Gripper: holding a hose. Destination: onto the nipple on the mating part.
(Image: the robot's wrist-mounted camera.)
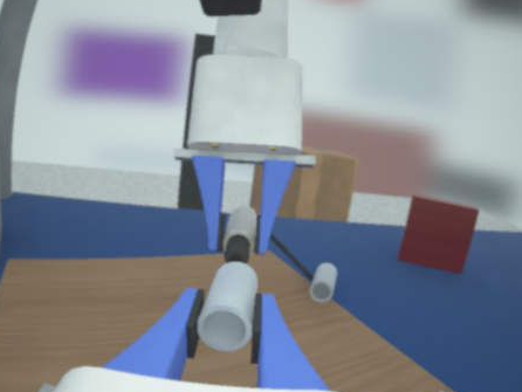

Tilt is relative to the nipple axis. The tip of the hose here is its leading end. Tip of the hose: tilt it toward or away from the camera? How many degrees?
Toward, 2°

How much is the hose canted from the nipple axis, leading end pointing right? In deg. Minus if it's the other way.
2

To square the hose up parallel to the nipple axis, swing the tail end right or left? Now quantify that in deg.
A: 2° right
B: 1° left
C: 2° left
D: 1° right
A

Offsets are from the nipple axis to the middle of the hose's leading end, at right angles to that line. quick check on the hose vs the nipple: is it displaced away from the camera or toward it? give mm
toward the camera, 9 mm

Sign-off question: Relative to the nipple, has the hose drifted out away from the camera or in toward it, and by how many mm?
In toward the camera, 9 mm
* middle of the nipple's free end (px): (235, 260)
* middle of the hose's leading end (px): (236, 281)
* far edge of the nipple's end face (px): (234, 269)
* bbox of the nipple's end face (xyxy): [225, 251, 245, 269]
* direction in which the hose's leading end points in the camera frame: [0.10, -0.17, 0.98]
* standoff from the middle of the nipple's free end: 42 mm
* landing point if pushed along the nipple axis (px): (241, 246)
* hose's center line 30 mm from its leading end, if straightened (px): (230, 318)
